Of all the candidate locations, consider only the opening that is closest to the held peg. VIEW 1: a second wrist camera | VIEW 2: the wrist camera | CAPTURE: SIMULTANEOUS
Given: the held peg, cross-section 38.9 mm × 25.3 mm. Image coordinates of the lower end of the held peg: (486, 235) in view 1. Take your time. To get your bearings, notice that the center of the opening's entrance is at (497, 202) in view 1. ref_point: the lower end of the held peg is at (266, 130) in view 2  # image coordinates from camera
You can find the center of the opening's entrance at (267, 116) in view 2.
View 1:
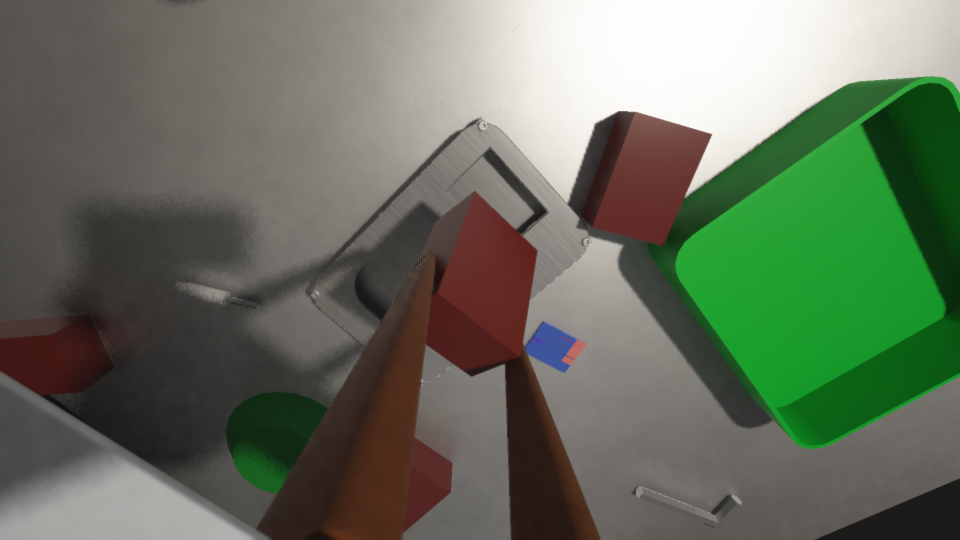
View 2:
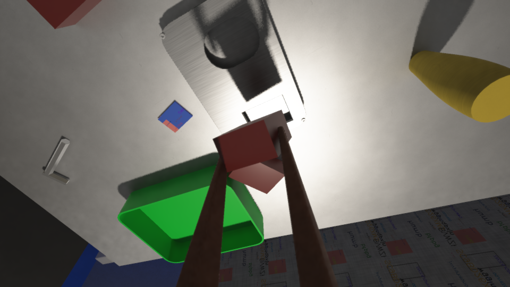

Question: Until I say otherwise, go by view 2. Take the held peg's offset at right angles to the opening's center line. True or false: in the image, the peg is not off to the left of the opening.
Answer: False

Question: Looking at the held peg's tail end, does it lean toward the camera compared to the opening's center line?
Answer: yes

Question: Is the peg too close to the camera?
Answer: Yes.

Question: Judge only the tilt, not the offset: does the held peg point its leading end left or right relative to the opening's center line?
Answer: right

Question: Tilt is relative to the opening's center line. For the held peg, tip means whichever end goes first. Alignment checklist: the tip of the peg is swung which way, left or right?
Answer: right
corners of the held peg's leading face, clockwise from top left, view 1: (435, 221), (474, 190), (537, 250), (496, 274)
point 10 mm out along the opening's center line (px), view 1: (498, 206)
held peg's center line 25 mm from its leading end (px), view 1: (474, 275)
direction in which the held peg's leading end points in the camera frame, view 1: [0.20, -0.70, 0.69]
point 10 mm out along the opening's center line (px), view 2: (268, 121)
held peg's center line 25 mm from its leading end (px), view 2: (258, 136)
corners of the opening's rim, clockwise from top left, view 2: (242, 113), (282, 95), (292, 119), (255, 135)
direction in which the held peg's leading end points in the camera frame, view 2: [0.31, -0.26, 0.91]
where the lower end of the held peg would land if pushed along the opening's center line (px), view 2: (264, 109)
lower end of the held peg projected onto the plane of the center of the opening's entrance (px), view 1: (484, 213)

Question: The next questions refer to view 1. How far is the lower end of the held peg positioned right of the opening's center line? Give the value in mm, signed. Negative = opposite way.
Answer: -7

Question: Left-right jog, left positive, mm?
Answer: -7 mm
